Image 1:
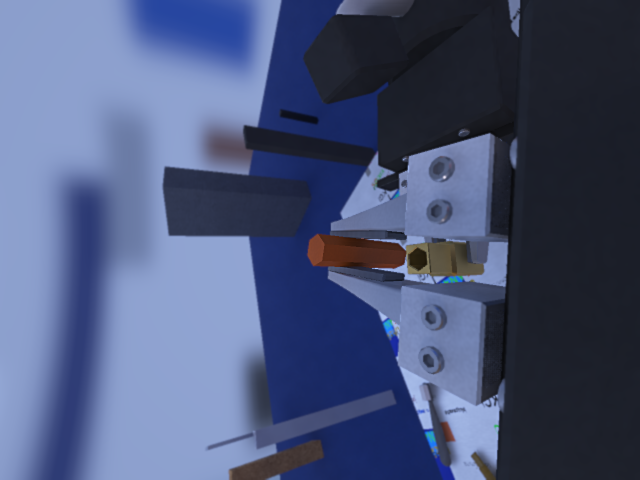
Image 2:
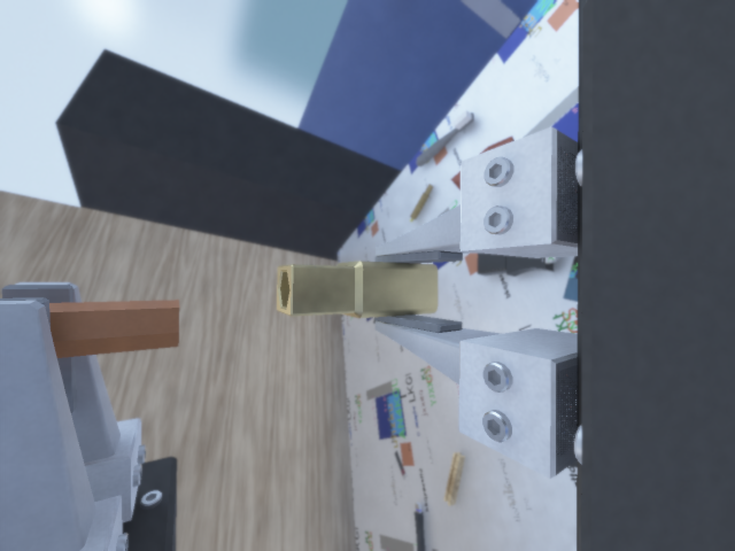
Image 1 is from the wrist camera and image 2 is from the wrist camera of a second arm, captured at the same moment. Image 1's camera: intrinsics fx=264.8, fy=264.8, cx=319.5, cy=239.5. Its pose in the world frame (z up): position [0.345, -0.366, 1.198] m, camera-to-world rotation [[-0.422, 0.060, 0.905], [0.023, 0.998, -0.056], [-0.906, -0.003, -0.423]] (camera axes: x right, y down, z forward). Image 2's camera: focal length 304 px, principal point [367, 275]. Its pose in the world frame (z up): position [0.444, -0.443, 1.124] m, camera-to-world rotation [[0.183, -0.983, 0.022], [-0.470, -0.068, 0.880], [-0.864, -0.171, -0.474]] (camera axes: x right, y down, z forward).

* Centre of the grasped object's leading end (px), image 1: [396, 255]
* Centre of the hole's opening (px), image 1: [417, 258]
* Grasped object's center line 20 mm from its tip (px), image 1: [358, 253]
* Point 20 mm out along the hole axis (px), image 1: [387, 258]
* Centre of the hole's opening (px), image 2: [283, 289]
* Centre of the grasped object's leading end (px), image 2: [179, 322]
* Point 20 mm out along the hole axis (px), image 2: [195, 290]
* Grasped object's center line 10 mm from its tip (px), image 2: [121, 326]
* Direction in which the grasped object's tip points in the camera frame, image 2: [0.85, 0.01, 0.53]
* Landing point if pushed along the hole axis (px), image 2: [283, 317]
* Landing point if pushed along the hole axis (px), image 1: [431, 256]
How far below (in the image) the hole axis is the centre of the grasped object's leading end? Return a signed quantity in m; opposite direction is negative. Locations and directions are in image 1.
-0.0011
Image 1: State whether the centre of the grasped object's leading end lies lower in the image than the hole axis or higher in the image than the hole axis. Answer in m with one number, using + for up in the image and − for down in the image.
0.0011
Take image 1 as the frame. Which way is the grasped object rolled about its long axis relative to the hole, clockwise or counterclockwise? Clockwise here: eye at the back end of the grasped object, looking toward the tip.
Clockwise
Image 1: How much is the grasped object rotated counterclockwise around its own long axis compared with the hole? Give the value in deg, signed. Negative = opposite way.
-14.9
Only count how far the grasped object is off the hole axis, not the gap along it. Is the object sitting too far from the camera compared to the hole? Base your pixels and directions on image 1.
No
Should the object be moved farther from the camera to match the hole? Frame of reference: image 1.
Yes
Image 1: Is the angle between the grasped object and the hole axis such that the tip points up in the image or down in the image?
Down
